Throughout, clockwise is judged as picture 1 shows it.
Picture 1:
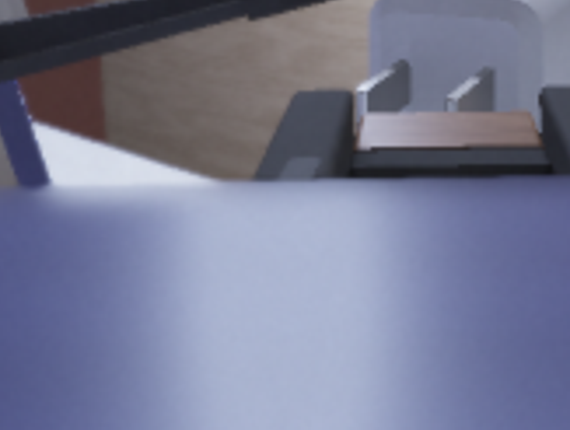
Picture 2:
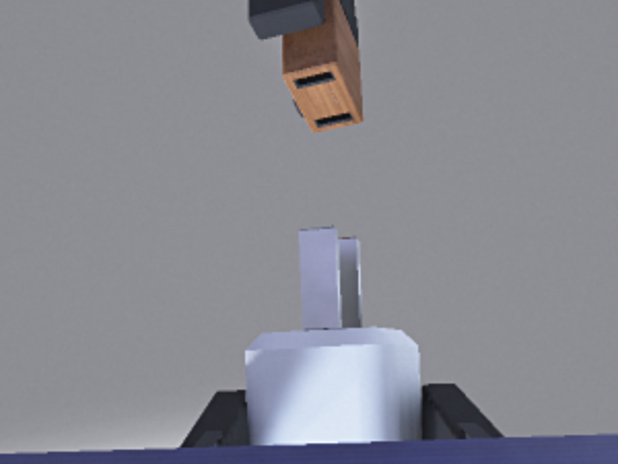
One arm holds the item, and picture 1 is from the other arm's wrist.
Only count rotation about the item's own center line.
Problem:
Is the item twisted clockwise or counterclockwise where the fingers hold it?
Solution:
Clockwise
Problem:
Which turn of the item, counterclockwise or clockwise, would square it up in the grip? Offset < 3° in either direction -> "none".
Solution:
Counterclockwise
